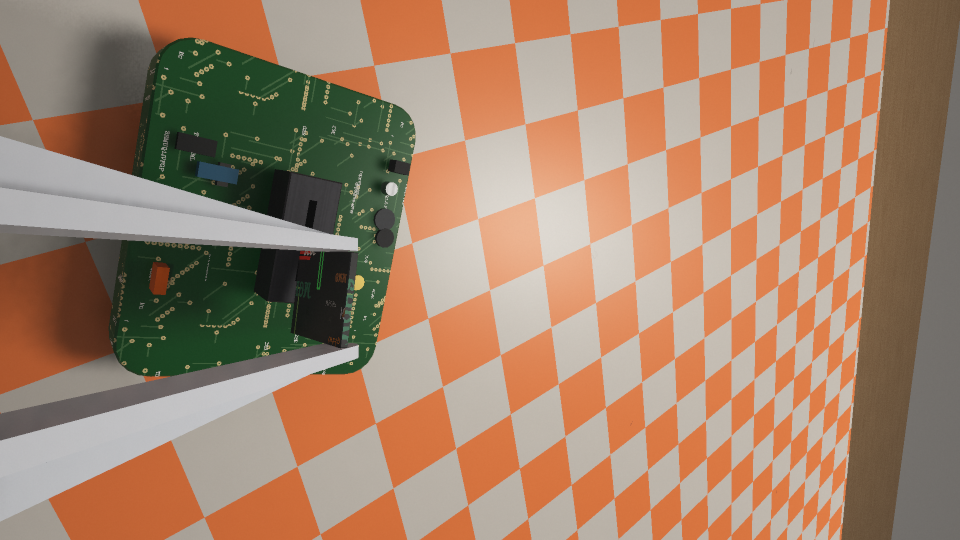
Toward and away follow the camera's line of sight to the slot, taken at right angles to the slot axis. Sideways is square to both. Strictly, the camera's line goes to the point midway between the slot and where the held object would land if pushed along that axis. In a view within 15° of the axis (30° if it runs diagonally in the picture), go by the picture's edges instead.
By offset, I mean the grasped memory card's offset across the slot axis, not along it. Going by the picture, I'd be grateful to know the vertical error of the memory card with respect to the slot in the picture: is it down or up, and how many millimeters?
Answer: Down, 14.1 mm
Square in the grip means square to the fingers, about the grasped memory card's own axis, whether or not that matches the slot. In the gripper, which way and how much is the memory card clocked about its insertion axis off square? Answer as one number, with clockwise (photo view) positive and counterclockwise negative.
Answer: 6°
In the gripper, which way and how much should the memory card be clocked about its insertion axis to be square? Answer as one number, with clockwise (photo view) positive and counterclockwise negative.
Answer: -6°
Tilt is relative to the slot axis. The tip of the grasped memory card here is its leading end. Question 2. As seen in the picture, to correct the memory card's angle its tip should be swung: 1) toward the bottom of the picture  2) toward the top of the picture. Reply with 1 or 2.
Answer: 2
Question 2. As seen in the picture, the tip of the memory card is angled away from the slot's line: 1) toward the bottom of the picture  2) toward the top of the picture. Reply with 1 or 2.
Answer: 1
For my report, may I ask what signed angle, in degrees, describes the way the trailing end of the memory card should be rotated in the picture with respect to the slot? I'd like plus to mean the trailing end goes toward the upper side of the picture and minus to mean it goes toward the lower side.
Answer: -9°
